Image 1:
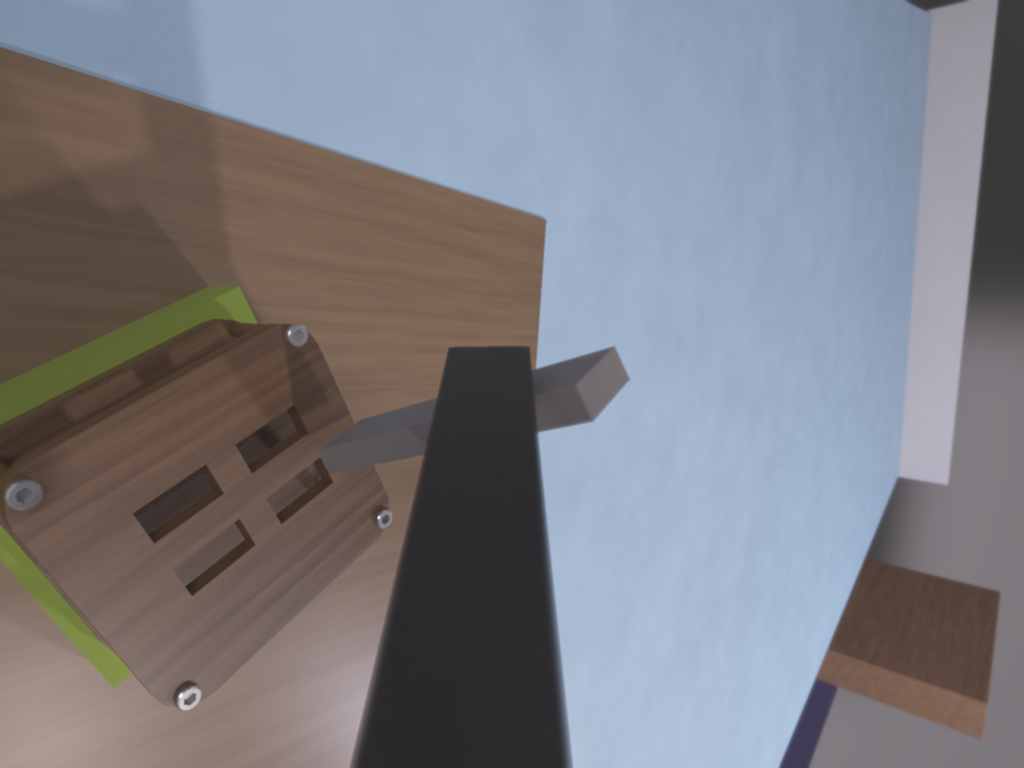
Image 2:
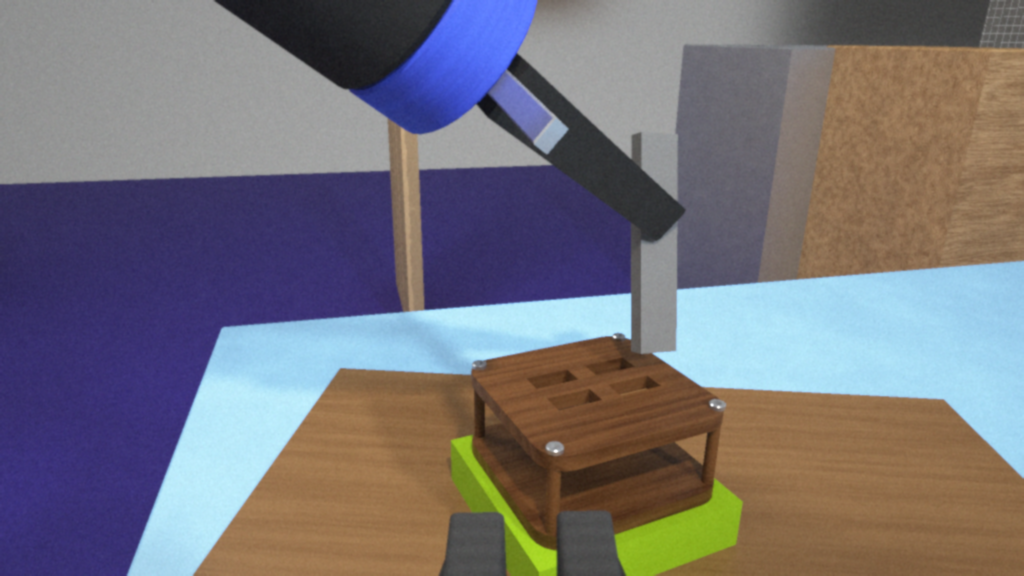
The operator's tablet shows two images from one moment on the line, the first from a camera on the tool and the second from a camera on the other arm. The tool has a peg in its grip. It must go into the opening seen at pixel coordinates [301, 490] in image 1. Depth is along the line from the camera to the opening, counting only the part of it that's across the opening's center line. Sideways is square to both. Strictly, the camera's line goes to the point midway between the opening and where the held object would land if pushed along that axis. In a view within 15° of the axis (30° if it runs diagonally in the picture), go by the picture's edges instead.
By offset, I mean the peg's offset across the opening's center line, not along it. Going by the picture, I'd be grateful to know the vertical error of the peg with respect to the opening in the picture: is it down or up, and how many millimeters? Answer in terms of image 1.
Up, 16.4 mm
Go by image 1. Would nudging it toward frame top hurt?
Yes
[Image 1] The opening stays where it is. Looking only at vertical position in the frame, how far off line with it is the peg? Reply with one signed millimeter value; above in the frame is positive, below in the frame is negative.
+16.4 mm
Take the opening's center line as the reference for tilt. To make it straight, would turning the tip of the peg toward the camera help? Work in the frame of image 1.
Yes
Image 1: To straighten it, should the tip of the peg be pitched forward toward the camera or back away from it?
The tip should be pitched forward toward the camera.
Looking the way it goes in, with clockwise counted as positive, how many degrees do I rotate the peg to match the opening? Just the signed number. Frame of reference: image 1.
-4
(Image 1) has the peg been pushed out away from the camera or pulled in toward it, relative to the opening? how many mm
pushed out away from the camera, 2.8 mm
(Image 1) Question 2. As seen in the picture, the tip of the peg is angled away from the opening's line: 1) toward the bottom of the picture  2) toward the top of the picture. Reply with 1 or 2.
1
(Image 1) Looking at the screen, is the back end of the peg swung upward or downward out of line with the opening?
upward
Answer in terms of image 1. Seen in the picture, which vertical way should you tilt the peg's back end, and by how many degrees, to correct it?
Down, 15°
